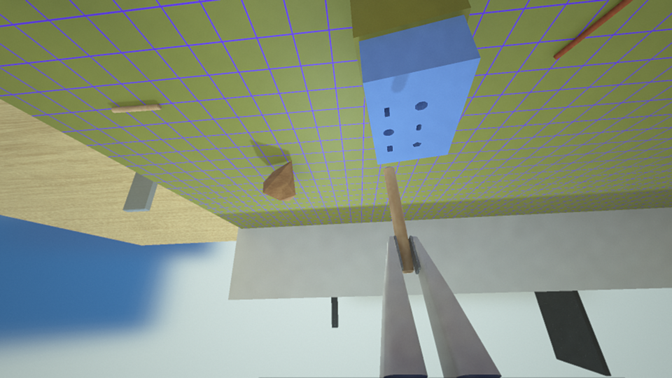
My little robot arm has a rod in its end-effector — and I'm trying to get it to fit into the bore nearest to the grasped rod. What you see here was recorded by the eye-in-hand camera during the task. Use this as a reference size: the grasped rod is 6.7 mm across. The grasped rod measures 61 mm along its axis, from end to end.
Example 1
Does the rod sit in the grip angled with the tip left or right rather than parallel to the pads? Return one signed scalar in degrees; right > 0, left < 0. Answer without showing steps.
-4

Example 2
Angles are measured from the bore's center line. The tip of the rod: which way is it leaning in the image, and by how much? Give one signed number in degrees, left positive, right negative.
3°

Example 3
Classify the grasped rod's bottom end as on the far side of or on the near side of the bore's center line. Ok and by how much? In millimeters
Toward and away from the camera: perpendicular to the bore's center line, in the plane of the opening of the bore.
near side, 1.0 mm

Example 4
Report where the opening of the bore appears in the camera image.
(388,132)

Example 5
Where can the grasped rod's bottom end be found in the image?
(388,168)

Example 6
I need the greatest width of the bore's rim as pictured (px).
11 px

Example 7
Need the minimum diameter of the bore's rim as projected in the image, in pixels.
6 px

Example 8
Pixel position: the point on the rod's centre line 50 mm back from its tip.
(404,251)

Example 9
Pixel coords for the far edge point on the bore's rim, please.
(389,135)

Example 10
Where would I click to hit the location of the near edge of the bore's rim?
(388,129)

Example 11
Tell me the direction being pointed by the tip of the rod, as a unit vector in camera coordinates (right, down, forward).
[-0.07, -0.91, 0.40]

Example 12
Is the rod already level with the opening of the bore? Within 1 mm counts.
no

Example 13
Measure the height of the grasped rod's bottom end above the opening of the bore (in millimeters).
26.3 mm

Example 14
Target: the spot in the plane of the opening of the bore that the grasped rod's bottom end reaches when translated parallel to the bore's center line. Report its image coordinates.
(384,132)
